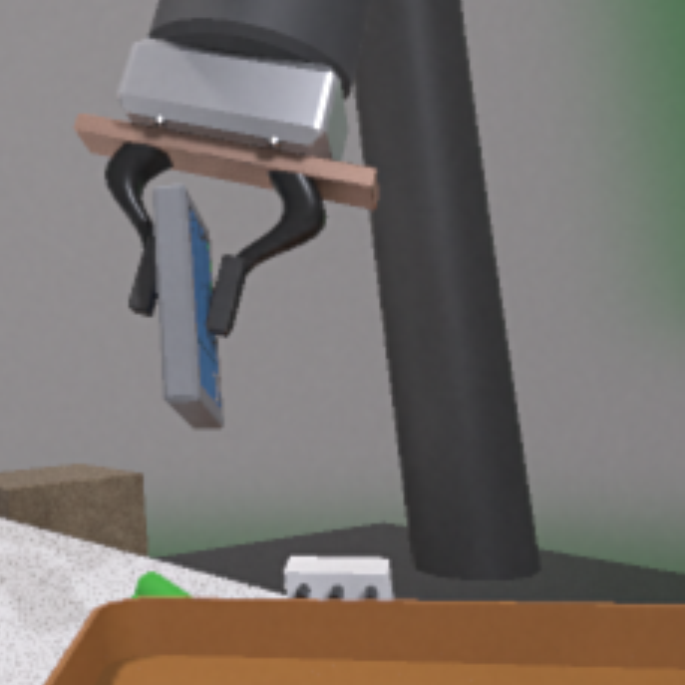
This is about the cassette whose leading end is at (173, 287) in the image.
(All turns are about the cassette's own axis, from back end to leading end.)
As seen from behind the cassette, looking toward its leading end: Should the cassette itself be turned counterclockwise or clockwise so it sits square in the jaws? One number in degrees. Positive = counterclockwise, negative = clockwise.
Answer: 18
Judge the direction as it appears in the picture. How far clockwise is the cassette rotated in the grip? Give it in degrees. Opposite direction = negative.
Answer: -18
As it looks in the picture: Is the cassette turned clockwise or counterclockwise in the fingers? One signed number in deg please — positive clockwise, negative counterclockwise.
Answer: -18
